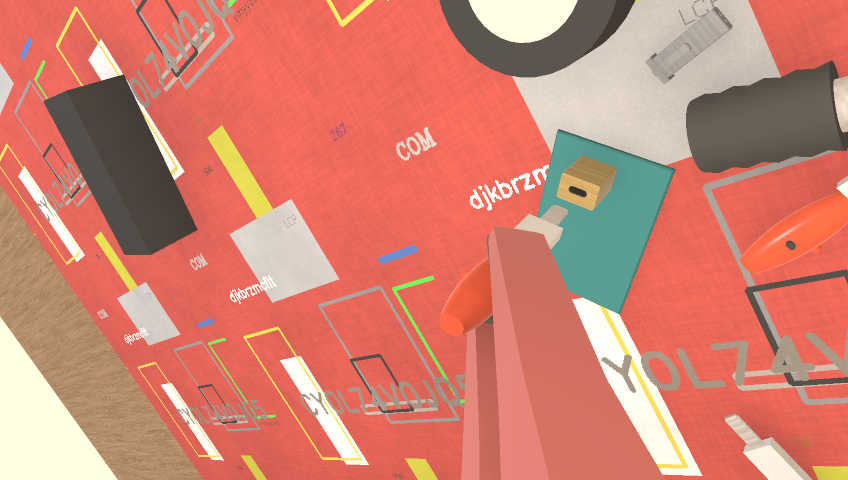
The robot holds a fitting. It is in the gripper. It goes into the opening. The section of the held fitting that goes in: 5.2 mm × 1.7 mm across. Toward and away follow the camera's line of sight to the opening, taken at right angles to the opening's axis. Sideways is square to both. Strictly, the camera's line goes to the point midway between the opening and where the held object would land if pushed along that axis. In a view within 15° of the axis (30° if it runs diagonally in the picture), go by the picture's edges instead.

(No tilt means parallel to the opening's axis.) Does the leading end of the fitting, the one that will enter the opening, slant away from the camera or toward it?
away
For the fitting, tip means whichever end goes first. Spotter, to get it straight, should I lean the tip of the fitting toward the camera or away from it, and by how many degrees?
Toward the camera, 4°
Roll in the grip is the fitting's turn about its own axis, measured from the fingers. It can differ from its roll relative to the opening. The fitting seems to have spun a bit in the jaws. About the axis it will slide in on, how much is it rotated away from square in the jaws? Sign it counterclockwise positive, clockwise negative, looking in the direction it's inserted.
10°
